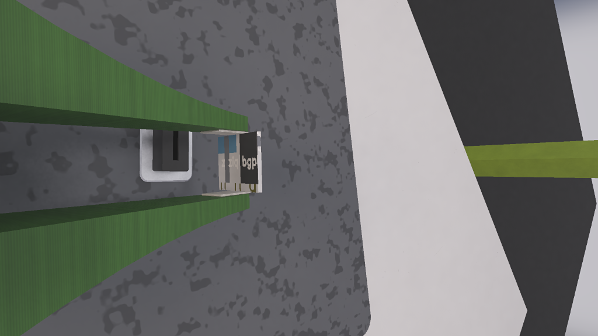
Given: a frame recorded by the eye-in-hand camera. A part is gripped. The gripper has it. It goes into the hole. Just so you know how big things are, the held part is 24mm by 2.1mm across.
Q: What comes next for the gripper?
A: Twist the part 2 degrees clockwise, as seen from its back end. Move the part 15.1 mm toward the top of the picture and 4.4 mm nearer to the camera. Then slide it straight in.
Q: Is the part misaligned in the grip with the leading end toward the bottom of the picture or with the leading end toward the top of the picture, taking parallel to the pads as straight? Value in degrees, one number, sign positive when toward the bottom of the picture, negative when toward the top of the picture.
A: 0
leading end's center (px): (220, 163)
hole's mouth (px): (175, 136)
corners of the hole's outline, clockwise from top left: (173, 113), (178, 113), (177, 159), (173, 159)
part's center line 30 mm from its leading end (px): (256, 162)
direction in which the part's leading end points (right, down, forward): [-0.64, 0.01, 0.77]
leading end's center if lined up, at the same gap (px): (207, 131)
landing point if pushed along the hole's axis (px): (187, 164)
